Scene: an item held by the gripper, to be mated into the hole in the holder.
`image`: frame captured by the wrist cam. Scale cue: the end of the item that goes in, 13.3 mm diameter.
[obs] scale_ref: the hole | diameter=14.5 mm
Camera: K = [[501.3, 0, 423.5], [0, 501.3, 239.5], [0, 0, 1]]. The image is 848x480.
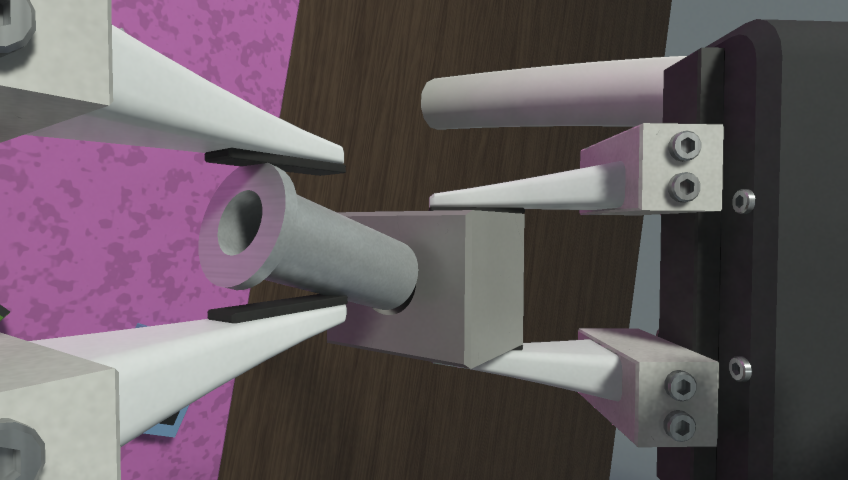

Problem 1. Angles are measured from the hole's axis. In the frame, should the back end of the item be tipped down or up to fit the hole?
down
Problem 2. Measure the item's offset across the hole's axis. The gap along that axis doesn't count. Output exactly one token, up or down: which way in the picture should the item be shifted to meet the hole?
down
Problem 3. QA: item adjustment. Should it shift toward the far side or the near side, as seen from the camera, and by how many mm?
Far side, 5 mm
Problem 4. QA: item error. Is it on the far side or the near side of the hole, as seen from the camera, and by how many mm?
Near side, 5 mm
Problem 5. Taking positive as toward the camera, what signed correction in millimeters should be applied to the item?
-5 mm
